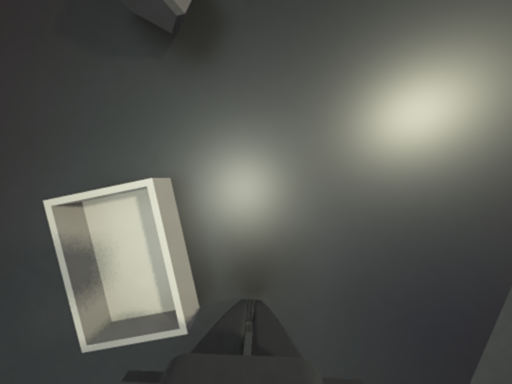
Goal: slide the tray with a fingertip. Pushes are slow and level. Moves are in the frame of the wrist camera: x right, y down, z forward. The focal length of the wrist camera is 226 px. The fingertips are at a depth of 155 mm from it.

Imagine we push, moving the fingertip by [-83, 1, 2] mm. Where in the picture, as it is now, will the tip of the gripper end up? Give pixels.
[131, 302]

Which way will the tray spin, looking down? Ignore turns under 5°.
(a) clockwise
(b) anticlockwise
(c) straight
a

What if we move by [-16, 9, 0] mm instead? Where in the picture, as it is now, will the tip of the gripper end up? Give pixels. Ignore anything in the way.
[228, 316]

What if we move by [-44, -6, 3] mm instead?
[187, 292]
